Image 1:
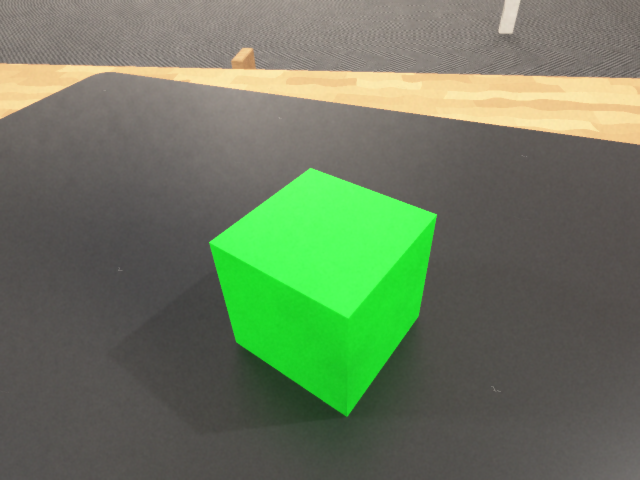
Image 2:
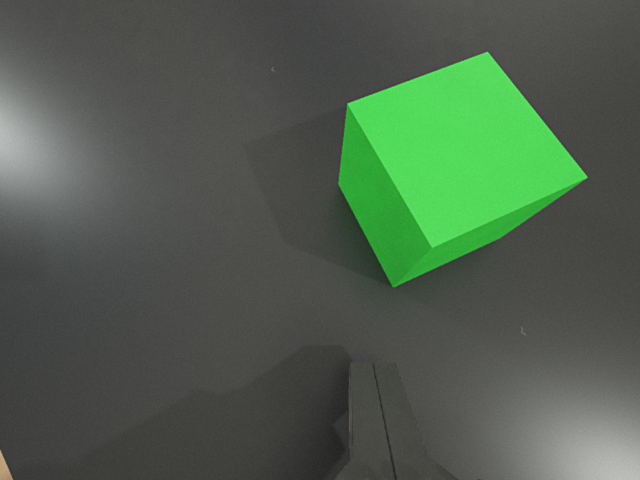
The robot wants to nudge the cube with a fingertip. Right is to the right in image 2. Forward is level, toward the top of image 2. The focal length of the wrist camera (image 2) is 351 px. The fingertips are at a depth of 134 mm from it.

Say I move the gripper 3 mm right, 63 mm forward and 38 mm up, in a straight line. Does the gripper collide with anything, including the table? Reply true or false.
true

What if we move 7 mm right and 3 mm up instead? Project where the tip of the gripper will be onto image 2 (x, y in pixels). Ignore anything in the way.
(392, 381)

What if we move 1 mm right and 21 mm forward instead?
(370, 326)

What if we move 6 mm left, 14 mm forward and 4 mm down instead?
(353, 345)
